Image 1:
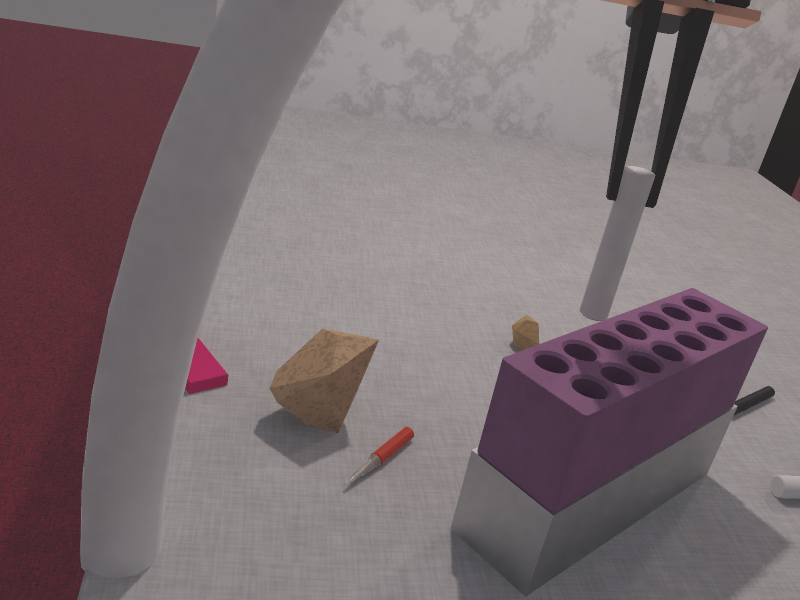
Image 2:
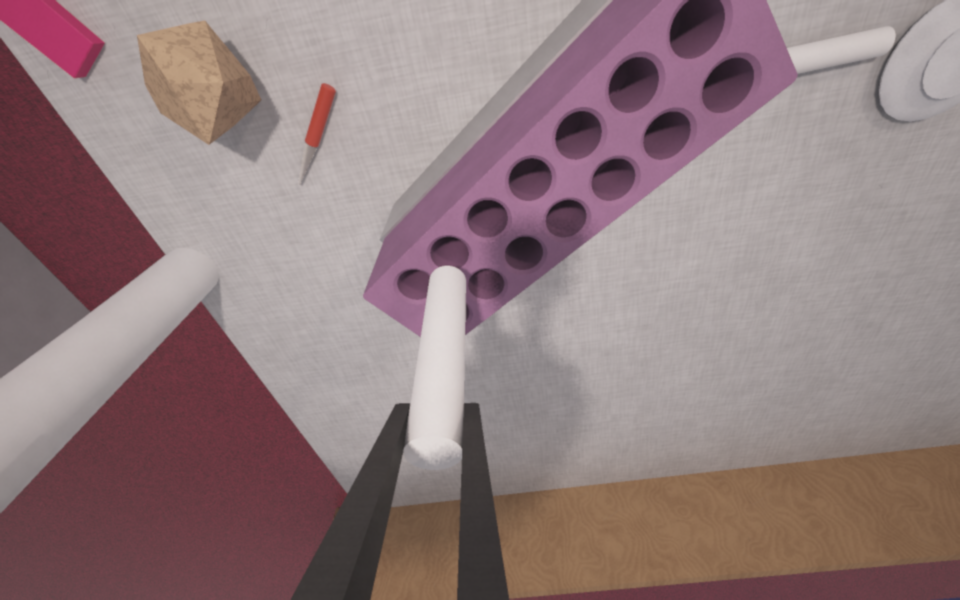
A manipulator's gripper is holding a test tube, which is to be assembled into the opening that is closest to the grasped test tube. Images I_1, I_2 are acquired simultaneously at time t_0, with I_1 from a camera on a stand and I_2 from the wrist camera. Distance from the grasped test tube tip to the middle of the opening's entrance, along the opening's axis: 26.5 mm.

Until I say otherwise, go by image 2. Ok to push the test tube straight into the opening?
Yes. It's lined up and straight, so push it straight in.
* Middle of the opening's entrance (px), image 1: (581, 350)
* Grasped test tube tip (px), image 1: (593, 314)
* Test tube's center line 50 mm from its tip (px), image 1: (616, 243)
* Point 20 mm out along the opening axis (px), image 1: (589, 323)
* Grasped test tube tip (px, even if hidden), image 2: (447, 280)
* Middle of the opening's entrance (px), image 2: (449, 255)
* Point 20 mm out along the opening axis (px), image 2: (447, 275)
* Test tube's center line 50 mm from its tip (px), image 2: (442, 349)
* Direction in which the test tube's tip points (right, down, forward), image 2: [-0.02, -0.59, 0.81]
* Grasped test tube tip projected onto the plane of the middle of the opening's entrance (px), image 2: (450, 254)
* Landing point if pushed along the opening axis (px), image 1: (581, 349)
